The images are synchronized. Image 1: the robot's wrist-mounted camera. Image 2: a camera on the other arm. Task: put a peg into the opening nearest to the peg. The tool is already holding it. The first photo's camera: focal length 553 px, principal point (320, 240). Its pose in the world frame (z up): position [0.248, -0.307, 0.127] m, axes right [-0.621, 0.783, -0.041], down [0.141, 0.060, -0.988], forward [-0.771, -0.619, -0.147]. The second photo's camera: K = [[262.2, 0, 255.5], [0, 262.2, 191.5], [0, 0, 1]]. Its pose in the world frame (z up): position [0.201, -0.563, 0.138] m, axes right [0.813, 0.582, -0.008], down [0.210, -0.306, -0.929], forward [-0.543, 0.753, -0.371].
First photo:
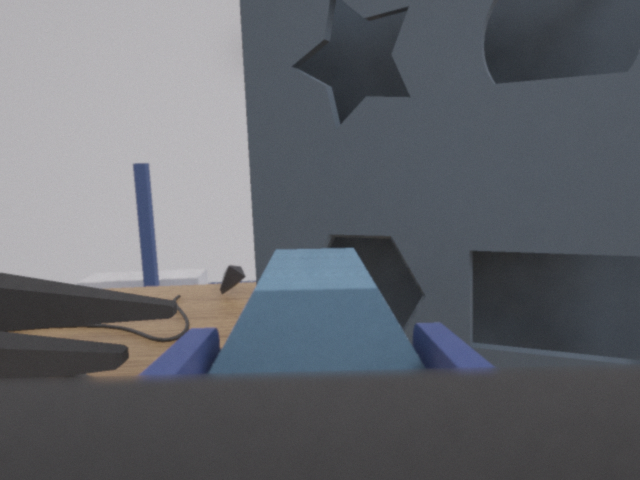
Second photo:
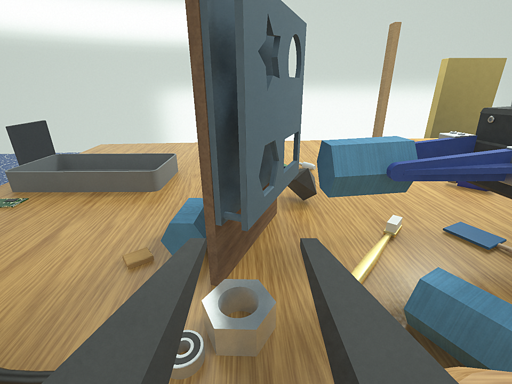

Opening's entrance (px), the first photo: (360, 291)
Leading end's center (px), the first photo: (316, 314)
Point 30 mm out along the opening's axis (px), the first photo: (321, 316)
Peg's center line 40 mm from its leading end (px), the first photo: (317, 365)
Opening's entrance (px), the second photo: (269, 168)
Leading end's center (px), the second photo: (324, 168)
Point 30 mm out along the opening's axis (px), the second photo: (311, 172)
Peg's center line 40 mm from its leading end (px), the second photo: (382, 164)
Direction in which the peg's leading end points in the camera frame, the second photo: [-1.00, 0.07, -0.04]
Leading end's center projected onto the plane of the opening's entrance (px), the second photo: (271, 162)
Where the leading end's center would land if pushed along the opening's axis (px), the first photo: (368, 282)
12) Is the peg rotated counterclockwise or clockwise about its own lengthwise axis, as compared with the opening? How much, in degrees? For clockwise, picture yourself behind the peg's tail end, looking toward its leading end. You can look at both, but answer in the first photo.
Clockwise, 1°
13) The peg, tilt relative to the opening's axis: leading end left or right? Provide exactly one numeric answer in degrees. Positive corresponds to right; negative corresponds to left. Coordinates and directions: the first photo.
-26
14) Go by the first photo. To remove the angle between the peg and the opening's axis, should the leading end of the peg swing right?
Yes
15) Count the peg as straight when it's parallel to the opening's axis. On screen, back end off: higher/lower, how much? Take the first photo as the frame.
Higher, 3°
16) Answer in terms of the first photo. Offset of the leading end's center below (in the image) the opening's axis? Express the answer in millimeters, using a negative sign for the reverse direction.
-3
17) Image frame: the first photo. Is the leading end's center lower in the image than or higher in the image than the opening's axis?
Higher
